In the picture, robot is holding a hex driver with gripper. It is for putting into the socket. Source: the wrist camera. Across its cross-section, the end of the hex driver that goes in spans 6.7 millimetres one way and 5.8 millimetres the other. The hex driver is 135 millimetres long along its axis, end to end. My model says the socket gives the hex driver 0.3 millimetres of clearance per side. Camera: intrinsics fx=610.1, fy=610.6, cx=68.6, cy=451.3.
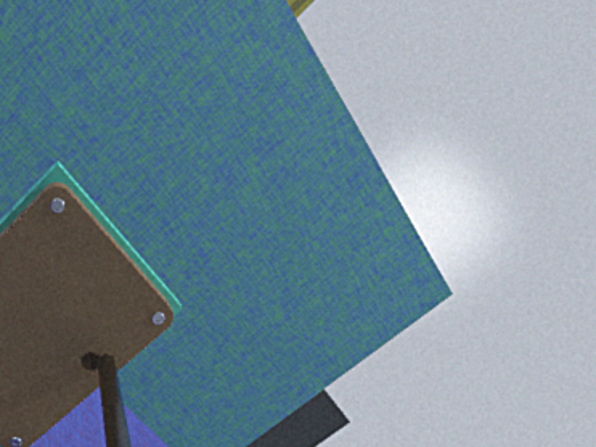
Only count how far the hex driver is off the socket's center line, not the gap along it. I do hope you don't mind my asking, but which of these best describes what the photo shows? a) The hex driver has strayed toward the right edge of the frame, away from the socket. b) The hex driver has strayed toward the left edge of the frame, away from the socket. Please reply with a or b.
a

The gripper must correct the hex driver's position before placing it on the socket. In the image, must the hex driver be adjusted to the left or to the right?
To the left

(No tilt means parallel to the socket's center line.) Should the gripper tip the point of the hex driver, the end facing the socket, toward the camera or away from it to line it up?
Toward the camera

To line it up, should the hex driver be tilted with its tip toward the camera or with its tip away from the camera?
Tilt it 2° with its tip toward the camera.
